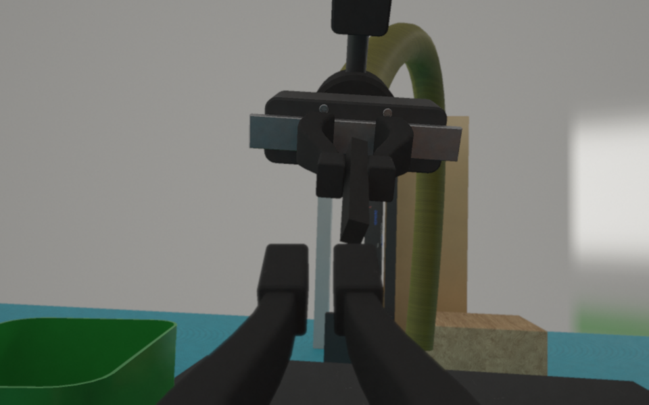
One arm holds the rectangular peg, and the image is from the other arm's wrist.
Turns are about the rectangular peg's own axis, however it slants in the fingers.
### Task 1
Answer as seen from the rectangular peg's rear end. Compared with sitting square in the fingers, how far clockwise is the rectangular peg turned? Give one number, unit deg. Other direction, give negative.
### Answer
-14
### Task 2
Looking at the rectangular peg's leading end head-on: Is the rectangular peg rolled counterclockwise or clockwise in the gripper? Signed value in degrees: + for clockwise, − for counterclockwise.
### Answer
+14
